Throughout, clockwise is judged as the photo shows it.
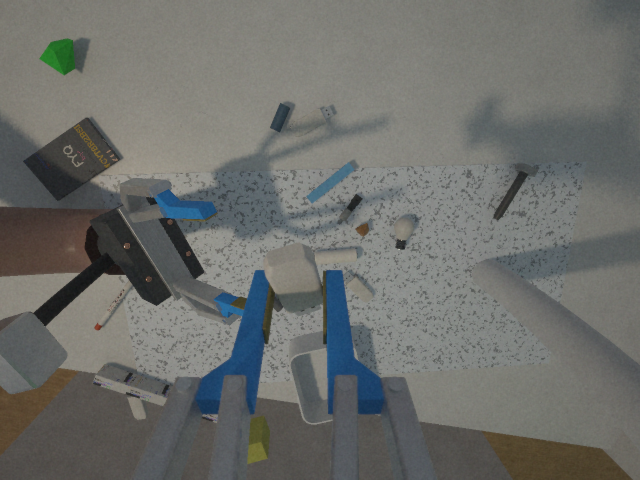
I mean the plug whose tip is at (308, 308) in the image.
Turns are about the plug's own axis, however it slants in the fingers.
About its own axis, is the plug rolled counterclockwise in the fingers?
Yes
